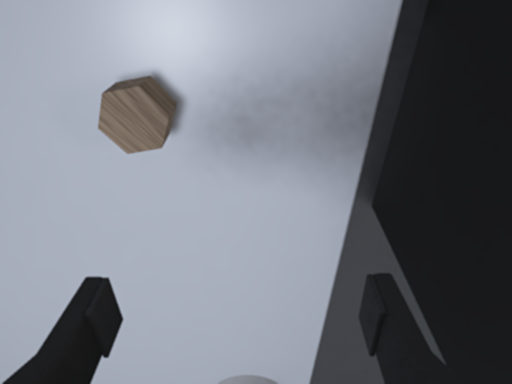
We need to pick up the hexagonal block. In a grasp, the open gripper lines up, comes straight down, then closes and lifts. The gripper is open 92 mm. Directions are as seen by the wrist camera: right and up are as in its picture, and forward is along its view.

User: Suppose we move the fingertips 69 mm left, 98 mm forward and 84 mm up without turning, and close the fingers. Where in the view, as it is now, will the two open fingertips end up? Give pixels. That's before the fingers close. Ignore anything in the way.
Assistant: (71, 125) and (211, 123)

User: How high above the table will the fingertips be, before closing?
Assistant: 12 mm

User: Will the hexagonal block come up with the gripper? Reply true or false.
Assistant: true

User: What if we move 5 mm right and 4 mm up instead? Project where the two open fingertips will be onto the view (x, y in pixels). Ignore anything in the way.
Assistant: (130, 288) and (375, 286)

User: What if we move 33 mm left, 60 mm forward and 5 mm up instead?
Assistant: (100, 255) and (268, 253)

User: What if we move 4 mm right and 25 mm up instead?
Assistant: (127, 231) and (372, 228)

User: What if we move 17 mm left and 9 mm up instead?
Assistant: (73, 275) and (317, 272)

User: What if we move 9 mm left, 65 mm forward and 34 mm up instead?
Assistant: (146, 203) and (310, 201)

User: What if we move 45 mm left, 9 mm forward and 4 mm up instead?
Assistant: (14, 281) and (242, 278)

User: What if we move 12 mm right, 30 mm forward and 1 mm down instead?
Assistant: (169, 281) and (369, 278)

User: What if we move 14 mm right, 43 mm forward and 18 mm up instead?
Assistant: (179, 236) and (365, 233)
